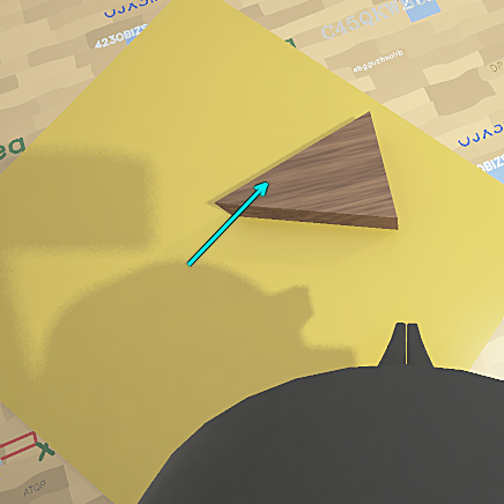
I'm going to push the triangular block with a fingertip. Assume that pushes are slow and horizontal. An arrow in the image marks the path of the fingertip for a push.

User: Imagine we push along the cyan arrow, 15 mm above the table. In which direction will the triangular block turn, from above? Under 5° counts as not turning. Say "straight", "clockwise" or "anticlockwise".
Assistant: clockwise
